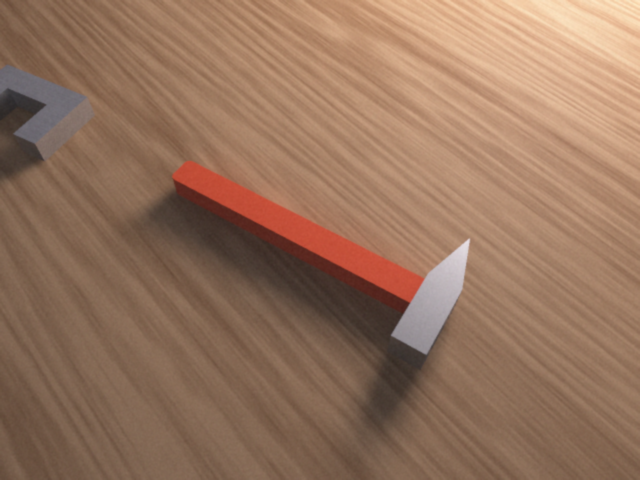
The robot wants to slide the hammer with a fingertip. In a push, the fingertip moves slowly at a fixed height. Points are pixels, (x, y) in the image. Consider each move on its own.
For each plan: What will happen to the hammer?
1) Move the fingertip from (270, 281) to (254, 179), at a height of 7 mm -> It slides, and turns clockwise by about 20° (seen from above).
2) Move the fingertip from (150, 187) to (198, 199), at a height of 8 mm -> It slides along with almost no turn.
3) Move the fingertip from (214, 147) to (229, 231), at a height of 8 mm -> It slides, and turns counterclockwise by about 15° (seen from above).
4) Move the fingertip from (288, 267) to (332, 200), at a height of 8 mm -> It slides, and turns clockwise by about 35° (seen from above).
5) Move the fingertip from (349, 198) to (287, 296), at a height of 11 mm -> It slides, and turns counterclockwise by about 40° (seen from above).
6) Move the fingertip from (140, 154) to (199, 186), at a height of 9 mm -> It slides along with almost no turn.
